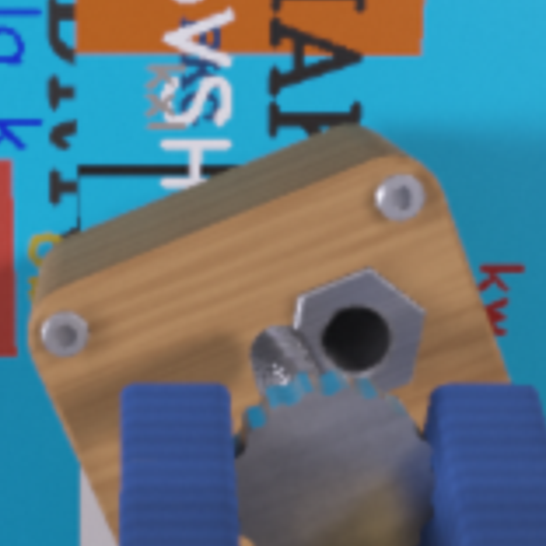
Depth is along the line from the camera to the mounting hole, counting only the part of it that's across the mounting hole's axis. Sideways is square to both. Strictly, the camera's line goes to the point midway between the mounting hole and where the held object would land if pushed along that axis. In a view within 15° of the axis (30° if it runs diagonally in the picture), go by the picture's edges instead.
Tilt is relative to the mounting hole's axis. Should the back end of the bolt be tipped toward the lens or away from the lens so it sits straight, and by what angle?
Away from the lens, 2°

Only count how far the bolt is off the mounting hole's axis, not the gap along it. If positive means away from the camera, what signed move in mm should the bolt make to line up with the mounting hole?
+5.2 mm

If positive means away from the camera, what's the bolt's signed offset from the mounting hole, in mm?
-5.2 mm

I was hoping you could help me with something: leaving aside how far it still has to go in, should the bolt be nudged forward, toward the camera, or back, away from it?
back

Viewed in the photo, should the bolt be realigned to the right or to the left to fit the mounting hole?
Right

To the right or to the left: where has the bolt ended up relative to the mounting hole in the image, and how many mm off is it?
To the left, 9.4 mm
